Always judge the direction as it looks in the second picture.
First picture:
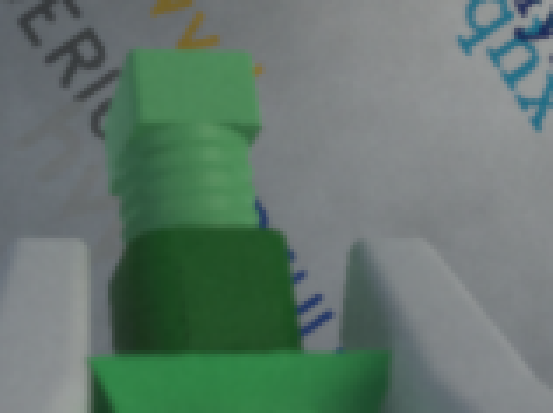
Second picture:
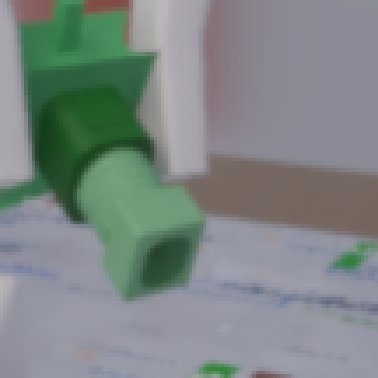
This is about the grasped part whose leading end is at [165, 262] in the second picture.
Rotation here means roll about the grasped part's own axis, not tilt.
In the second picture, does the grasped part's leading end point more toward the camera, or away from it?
toward
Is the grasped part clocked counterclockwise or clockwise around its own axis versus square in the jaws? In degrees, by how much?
counterclockwise, 8.8°
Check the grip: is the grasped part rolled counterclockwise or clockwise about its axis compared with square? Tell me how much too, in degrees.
counterclockwise, 8.8°
